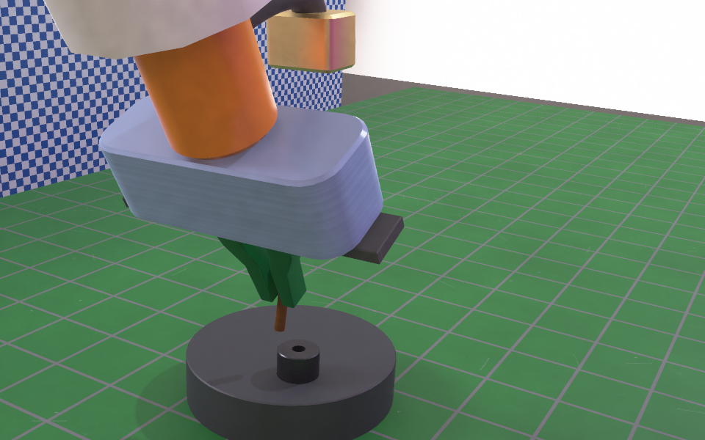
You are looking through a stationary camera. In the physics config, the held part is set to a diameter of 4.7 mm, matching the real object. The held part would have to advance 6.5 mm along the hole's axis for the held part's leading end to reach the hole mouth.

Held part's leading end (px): (279, 329)
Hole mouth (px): (298, 348)
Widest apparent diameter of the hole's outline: 14 px
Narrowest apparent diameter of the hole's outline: 6 px
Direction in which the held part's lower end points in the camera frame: [-0.13, 0.96, 0.24]
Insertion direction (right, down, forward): [-0.05, 0.95, 0.32]
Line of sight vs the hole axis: 62°
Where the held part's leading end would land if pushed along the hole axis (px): (279, 342)
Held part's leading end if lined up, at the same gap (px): (299, 335)
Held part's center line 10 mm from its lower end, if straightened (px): (279, 309)
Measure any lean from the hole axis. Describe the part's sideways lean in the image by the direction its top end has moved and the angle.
Right, 5°
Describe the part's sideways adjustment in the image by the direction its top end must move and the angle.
Left, 5°
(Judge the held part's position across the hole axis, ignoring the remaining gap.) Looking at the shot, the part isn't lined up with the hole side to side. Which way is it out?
Left
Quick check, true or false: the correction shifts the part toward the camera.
True
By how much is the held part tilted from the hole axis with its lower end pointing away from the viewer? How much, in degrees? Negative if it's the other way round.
-4
